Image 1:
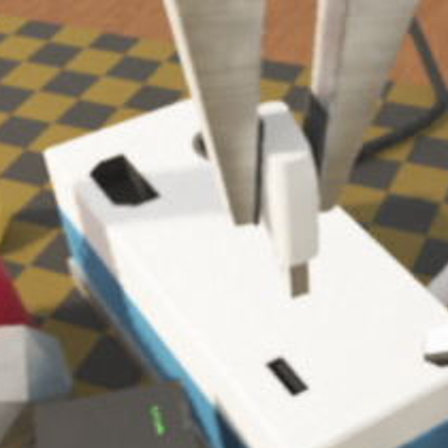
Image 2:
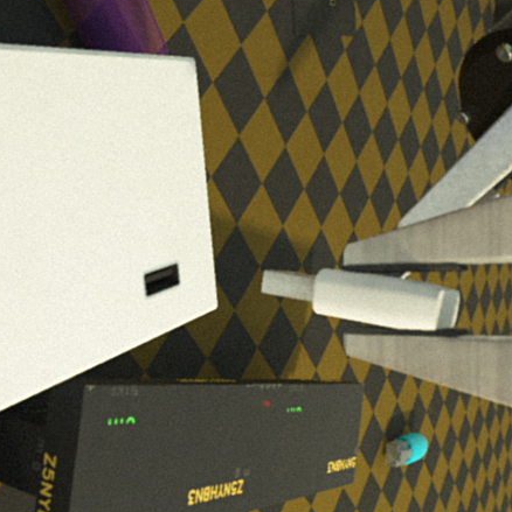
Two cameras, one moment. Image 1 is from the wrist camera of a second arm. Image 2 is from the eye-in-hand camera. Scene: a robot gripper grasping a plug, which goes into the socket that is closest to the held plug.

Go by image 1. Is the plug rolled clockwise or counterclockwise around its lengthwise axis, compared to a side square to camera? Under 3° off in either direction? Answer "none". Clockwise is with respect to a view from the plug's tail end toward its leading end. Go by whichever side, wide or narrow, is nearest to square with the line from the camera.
Counterclockwise

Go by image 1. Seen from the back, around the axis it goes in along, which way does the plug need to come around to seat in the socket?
Counterclockwise

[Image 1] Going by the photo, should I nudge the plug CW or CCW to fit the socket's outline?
Nudge it 14.2° CCW.

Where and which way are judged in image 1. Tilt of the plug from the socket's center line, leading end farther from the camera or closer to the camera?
Farther

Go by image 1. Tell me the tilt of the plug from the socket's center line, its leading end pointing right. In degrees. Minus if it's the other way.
5.1

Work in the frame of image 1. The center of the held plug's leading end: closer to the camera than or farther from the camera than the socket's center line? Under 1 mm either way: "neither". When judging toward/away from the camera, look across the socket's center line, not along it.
Farther
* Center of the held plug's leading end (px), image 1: (291, 277)
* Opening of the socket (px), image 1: (287, 376)
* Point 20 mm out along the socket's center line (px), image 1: (289, 316)
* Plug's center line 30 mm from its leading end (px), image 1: (280, 148)
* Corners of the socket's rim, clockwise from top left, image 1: (264, 364), (281, 355), (310, 389), (292, 398)
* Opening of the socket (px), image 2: (162, 279)
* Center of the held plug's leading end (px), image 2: (276, 281)
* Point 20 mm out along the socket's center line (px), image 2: (238, 283)
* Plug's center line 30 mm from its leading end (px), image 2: (427, 306)
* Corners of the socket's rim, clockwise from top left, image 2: (143, 274), (177, 262), (180, 284), (145, 297)
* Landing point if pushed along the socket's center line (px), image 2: (159, 276)
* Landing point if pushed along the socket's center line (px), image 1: (288, 371)

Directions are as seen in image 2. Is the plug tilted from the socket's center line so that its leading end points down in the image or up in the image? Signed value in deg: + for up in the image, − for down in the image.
5.8

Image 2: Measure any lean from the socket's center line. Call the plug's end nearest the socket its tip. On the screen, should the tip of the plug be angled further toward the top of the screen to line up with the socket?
No
